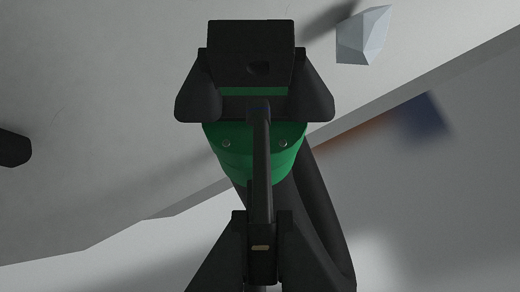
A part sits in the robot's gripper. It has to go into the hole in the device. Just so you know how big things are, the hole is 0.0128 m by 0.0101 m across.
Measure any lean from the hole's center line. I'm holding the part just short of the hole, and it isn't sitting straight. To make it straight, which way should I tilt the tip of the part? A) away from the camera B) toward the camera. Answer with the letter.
A
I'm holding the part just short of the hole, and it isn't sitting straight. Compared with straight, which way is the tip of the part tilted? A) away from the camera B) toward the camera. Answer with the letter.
B
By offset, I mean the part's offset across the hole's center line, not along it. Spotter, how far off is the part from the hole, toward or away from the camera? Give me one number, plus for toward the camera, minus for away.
+2 mm
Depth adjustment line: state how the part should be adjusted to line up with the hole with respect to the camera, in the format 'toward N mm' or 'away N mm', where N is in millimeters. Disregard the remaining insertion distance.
away 2 mm
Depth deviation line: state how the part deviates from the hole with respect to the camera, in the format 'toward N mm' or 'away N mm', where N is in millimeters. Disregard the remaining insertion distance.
toward 2 mm
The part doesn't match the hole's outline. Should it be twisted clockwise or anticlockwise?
clockwise
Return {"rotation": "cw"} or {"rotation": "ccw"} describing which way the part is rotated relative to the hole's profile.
{"rotation": "ccw"}
